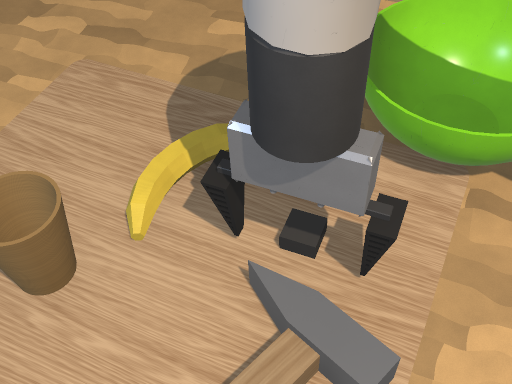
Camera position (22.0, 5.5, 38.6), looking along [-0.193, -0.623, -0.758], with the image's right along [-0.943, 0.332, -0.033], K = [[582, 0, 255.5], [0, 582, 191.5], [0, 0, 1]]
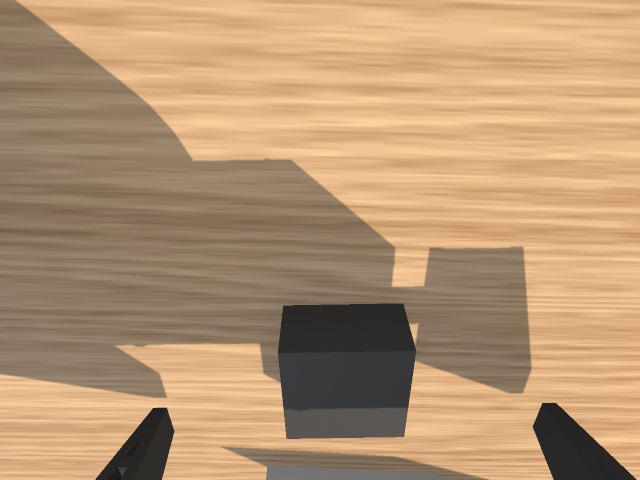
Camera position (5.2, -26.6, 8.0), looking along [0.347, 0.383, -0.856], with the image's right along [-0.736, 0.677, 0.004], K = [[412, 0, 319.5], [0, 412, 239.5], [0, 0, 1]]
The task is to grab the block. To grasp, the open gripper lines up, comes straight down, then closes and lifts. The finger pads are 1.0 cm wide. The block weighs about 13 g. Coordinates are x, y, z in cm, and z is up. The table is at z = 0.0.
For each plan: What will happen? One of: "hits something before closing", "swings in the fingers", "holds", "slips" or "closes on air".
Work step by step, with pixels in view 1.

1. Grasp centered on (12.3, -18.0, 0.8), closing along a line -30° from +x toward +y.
Open fingertips: (226, 252) and (354, 268)
Their height above the table: 0.8 cm
Way in: clear.
Between the pads: nothing. They close 0.5 cm to the side of it.
Answer: closes on air
